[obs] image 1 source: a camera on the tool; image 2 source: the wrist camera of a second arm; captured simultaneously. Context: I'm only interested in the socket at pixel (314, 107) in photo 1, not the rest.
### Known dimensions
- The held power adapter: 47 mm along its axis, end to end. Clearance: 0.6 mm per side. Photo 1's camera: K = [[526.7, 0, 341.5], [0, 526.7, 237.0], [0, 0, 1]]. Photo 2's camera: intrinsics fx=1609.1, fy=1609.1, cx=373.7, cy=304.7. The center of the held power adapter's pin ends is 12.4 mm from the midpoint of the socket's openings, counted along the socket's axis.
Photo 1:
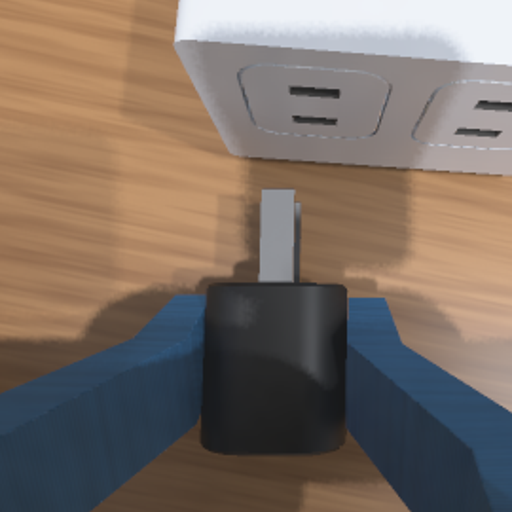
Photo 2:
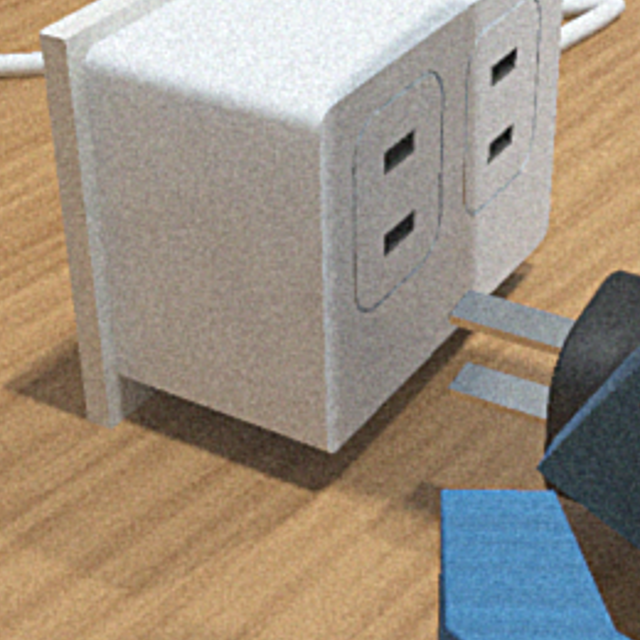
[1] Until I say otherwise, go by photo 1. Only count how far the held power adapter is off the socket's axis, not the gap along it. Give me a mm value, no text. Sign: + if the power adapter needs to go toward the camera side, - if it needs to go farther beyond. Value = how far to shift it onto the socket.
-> 17.5
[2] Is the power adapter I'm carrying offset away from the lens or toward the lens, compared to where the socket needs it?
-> It's offset away from the lens.
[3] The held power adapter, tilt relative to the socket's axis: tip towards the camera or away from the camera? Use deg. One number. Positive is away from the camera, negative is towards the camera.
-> -1
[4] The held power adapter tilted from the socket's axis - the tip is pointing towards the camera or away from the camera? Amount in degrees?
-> towards, 1°
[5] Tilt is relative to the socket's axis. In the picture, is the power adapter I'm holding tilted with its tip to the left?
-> Yes
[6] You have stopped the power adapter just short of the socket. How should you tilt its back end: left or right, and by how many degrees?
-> Left, 3°
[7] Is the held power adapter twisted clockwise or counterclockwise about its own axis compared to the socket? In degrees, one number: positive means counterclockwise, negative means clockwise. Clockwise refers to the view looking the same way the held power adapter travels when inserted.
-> 4
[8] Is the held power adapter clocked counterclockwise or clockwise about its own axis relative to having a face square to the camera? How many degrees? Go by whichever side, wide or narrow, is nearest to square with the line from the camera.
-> counterclockwise, 8°
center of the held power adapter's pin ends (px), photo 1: (282, 195)
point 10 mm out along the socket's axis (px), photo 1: (310, 162)
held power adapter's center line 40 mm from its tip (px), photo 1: (278, 397)
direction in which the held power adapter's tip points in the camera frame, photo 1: [0.01, -0.99, 0.13]
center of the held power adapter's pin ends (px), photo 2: (456, 342)
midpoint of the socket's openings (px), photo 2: (399, 192)
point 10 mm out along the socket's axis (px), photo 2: (464, 211)
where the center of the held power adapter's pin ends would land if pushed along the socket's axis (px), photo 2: (378, 317)
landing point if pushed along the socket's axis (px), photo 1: (287, 137)
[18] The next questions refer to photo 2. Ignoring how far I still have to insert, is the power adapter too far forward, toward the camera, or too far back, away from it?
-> It's too far back.
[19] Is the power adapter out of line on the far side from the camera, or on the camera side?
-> On the far side from the camera, 5.2 mm.
